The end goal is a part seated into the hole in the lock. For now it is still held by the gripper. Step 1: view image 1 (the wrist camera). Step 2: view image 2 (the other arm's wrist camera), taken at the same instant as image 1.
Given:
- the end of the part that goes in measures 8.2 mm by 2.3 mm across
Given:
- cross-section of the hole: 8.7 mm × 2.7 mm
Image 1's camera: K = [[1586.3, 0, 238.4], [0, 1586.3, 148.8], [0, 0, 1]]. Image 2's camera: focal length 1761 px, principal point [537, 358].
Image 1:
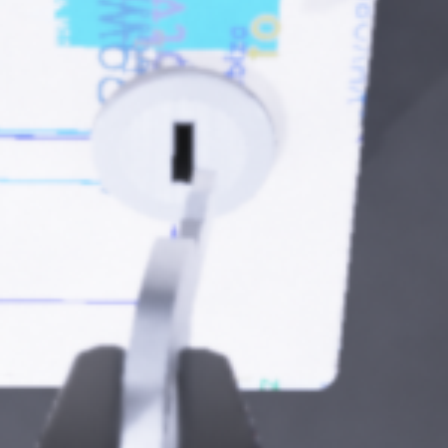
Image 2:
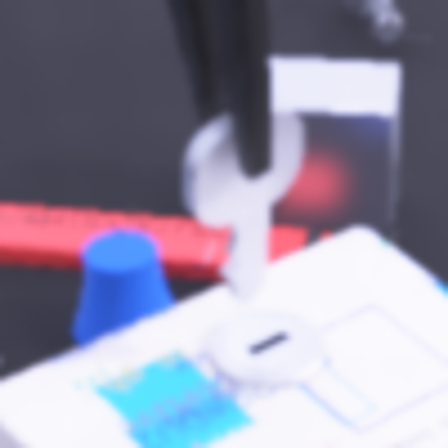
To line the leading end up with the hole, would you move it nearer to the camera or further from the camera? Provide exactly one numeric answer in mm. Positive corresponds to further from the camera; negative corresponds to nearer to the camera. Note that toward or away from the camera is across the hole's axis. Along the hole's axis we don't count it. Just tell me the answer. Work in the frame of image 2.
0.2
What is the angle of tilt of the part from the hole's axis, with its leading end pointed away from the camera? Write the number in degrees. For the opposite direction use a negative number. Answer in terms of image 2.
10
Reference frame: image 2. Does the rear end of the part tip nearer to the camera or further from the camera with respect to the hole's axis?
Nearer
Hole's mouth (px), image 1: [183, 153]
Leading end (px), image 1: [207, 179]
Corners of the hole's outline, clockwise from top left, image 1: [171, 120], [196, 121], [194, 184], [170, 183]
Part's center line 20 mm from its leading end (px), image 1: [181, 283]
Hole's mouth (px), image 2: [268, 343]
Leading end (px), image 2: [243, 300]
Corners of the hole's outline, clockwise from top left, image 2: [243, 348], [283, 330], [292, 338], [252, 357]
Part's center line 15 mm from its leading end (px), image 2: [243, 240]
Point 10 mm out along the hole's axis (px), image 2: [269, 299]
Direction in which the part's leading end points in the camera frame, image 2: [-0.13, 0.64, 0.76]
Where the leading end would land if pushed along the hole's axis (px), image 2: [242, 343]
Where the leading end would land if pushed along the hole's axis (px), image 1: [207, 126]
